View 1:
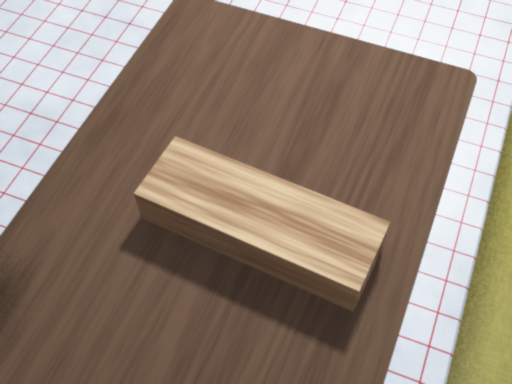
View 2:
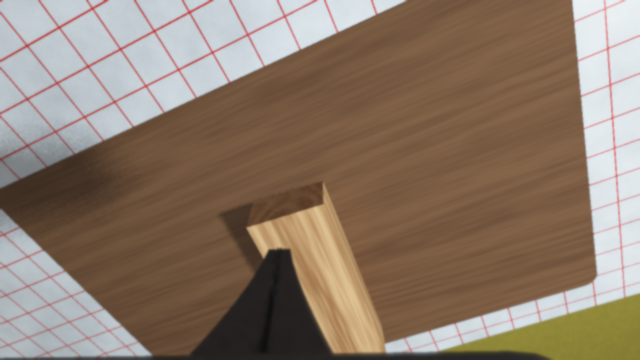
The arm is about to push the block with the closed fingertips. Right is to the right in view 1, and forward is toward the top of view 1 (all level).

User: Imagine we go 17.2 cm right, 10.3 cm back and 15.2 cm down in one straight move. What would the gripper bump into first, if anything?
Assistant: The block
